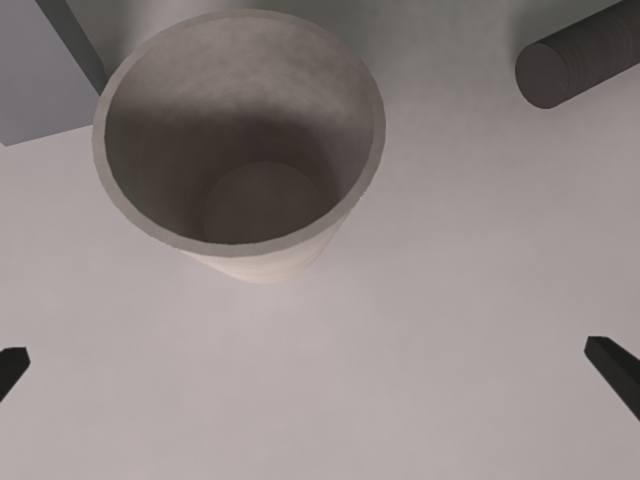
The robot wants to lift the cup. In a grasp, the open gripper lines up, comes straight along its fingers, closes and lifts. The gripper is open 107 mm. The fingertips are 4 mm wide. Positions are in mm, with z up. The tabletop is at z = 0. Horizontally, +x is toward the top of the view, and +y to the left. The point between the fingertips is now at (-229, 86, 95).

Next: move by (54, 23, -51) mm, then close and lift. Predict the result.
It's held firmly, and lifts cleanly.

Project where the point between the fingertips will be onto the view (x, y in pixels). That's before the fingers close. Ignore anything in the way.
(244, 203)
